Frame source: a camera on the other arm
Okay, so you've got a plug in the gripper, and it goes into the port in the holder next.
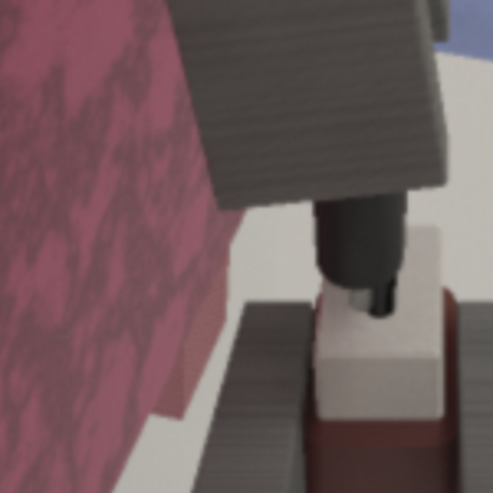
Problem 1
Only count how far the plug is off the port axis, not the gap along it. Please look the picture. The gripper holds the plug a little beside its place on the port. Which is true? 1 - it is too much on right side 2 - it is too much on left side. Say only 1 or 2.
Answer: 2
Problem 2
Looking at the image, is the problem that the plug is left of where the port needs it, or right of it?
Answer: It's left of it.
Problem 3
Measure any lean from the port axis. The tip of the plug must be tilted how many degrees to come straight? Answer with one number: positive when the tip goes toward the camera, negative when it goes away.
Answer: +7.6°
